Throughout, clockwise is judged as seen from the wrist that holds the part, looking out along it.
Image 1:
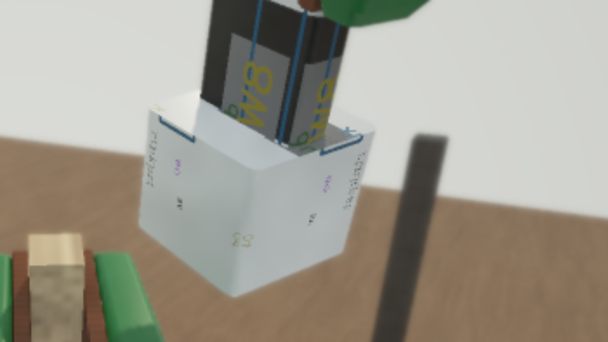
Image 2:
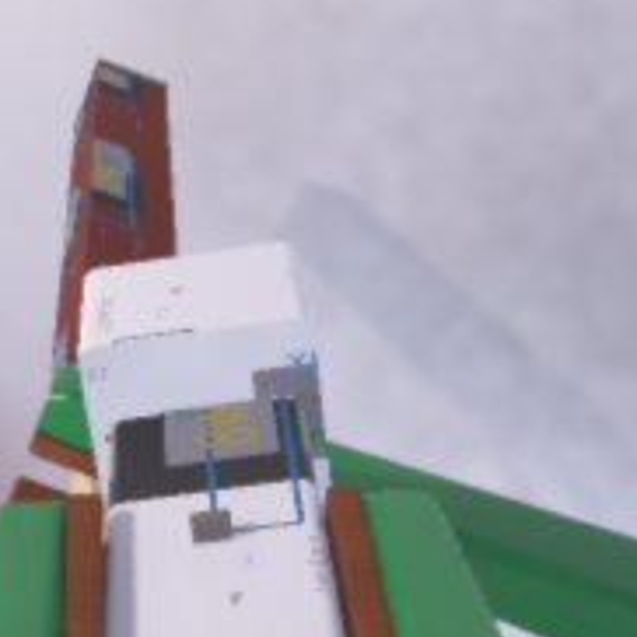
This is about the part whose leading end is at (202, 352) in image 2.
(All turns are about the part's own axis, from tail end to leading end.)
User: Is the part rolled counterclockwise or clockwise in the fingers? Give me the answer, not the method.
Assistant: counterclockwise
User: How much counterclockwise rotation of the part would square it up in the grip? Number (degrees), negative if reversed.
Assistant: -7
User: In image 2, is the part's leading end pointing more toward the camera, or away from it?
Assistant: away
